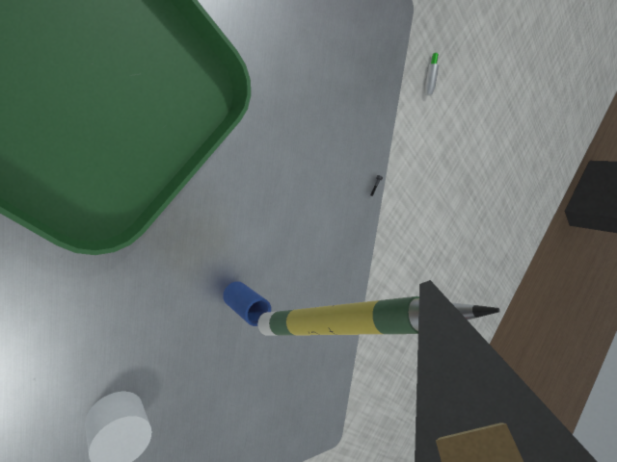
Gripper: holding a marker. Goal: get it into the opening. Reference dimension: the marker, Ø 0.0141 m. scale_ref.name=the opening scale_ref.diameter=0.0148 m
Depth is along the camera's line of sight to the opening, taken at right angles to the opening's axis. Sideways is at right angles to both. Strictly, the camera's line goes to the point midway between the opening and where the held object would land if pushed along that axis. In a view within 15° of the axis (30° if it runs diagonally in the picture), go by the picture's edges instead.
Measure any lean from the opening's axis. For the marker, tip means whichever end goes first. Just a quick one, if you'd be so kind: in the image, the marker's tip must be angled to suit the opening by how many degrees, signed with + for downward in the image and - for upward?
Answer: -19°
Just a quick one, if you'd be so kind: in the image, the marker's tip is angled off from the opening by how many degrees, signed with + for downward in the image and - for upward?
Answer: +19°
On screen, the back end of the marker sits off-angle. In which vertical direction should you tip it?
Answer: Down
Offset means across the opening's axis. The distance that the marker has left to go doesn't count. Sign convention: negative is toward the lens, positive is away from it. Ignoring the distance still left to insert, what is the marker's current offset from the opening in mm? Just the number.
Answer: 2.5
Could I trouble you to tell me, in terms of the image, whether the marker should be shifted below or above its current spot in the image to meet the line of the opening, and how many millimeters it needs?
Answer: Above, 2.2 mm
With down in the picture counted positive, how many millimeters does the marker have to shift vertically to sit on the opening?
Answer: -2.2 mm
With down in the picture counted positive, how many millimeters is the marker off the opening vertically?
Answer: 2.2 mm
